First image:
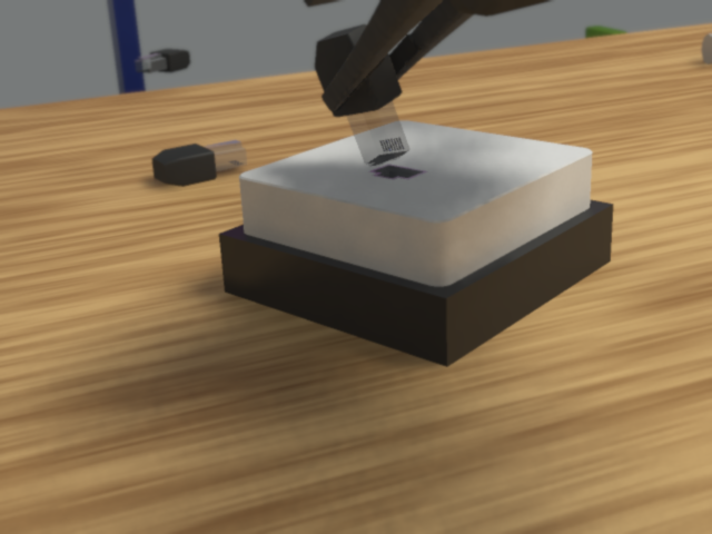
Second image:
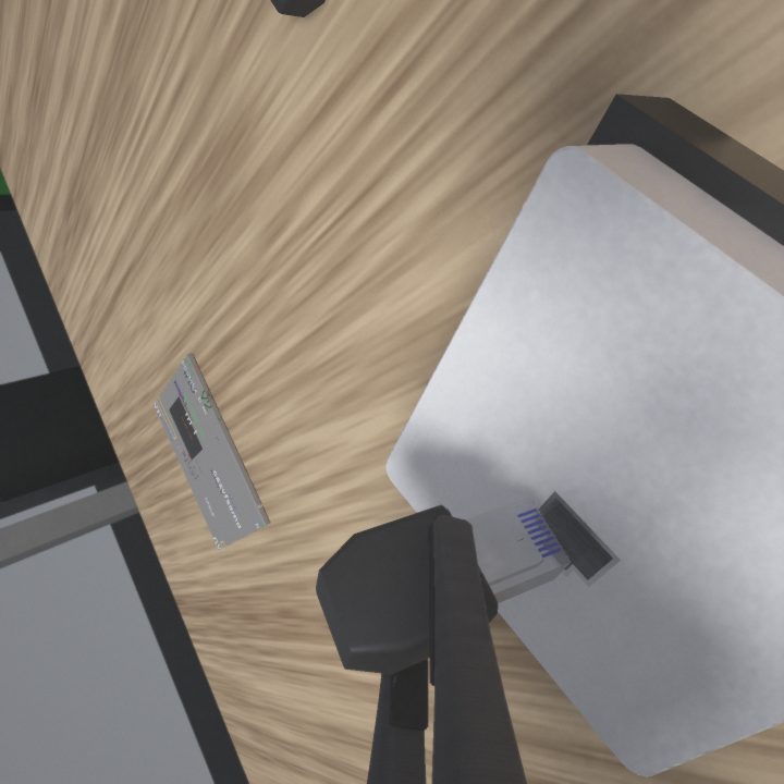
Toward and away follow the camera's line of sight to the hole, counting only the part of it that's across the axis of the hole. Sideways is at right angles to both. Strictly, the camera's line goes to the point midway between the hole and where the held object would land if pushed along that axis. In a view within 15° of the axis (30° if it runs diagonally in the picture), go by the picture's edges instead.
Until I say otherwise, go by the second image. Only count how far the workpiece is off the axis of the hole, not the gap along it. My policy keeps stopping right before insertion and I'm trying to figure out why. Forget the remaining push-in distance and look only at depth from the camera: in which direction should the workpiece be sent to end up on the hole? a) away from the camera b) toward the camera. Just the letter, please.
b
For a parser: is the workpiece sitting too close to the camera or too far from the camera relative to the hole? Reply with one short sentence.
It is too far from the camera.
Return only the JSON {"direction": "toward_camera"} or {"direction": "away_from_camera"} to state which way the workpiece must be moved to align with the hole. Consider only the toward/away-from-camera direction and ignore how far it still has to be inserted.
{"direction": "toward_camera"}
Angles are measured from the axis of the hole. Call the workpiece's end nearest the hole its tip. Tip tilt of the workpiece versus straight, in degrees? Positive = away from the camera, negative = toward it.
-12.4°
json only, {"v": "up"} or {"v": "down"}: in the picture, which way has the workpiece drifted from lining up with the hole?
{"v": "up"}
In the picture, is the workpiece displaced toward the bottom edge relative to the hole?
No
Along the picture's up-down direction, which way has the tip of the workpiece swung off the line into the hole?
Downward
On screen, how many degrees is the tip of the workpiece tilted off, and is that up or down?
13.4°, down
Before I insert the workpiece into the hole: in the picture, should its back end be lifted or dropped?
Dropped
